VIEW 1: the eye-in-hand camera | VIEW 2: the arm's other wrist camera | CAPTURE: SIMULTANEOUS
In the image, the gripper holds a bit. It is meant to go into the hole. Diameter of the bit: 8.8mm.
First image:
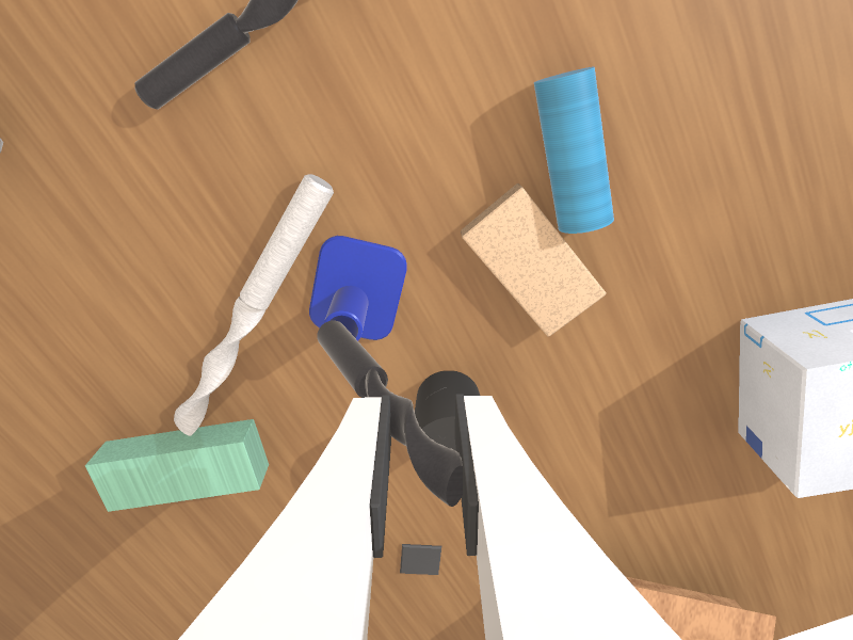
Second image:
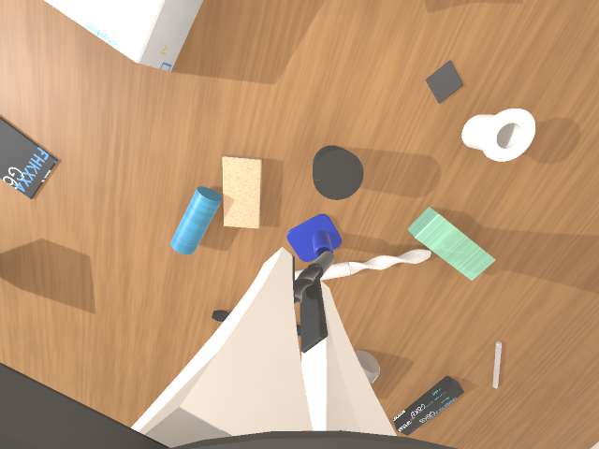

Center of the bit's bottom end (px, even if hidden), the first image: (330, 333)
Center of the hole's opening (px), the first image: (342, 329)
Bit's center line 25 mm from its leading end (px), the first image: (358, 367)
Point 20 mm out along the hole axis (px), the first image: (333, 361)
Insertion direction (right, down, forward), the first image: [-0.02, -0.39, 0.92]
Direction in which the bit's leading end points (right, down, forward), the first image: [-0.44, -0.33, 0.84]
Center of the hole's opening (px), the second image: (323, 253)
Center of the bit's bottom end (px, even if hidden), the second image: (328, 257)
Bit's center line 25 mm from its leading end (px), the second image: (319, 267)
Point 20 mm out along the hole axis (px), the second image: (327, 270)
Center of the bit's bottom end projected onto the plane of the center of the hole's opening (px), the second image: (327, 256)
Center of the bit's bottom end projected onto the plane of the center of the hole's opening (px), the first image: (331, 331)
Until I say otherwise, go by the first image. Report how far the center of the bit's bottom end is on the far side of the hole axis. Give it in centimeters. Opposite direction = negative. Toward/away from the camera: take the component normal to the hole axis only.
0.15
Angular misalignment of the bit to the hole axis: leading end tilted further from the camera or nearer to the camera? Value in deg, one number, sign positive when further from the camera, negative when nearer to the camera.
10
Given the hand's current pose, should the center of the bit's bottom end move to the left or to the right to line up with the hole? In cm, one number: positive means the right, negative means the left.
0.30
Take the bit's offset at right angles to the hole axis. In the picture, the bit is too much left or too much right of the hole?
Too much left
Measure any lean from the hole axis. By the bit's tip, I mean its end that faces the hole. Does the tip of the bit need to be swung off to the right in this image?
Yes.
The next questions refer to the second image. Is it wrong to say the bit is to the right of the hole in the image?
No
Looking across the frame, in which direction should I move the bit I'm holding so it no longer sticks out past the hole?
To the left.
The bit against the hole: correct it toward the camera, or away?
toward the camera
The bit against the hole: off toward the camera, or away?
away
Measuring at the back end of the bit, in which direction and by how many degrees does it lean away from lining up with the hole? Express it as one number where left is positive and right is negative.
+14°
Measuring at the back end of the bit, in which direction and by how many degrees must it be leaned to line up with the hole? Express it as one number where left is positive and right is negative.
-14°
